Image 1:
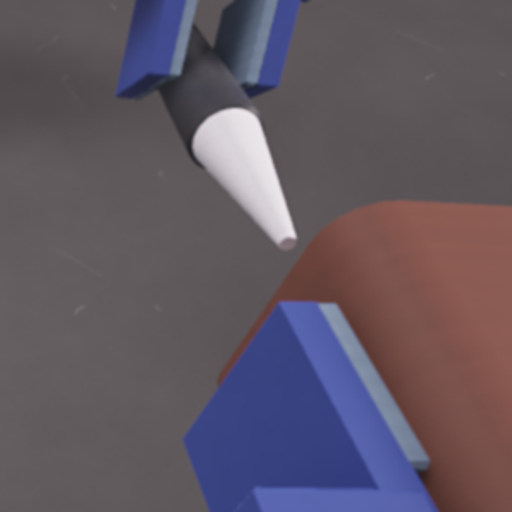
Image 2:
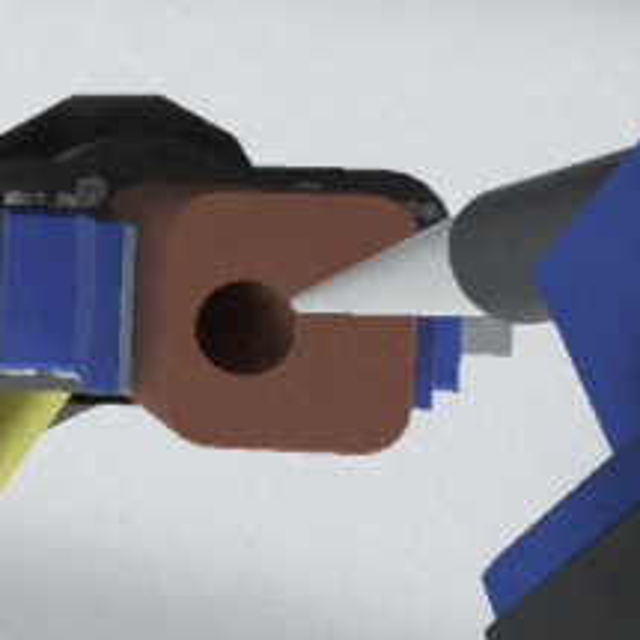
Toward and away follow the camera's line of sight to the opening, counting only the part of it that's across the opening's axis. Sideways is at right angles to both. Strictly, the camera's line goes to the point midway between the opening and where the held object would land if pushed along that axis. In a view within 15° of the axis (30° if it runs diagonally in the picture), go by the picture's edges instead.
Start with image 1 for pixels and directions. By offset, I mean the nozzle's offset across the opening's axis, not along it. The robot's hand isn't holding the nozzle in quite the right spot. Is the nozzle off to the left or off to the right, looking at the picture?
It's off to the left.

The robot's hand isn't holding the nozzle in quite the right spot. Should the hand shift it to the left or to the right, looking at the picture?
It should shift it to the right.

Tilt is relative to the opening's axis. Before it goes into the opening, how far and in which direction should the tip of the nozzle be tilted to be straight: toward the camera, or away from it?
14° away from the camera

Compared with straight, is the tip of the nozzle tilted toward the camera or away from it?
The tip is tilted 14° toward the camera.

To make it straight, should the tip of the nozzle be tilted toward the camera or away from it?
The tip should be tilted 14° away from the camera.

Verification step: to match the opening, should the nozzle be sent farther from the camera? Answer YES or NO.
NO

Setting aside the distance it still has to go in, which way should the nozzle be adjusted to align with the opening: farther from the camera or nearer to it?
Nearer
